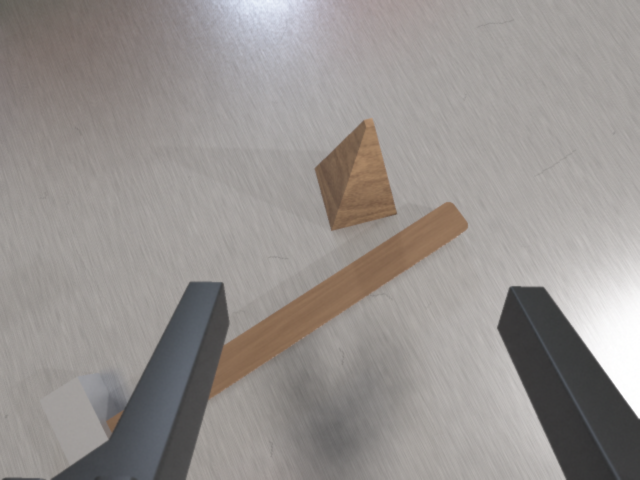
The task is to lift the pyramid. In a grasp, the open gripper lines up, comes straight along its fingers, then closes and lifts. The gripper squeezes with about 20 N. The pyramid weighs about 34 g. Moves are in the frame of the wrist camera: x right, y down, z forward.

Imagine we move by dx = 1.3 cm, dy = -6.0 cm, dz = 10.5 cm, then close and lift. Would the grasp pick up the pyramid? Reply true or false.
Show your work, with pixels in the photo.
Open fingertips: (297, 155) and (441, 156)
Their height above the table: 5.0 cm
Way in: clear.
The fingers overlap it by 2.0 cm from their tips.
Width at the pads: 2.3 cm
Once gripped, the pads press on it about 15° from head-on.
Weight: about 34 g
Center of mass: (358, 177)
The pads can hold that.
Answer: true
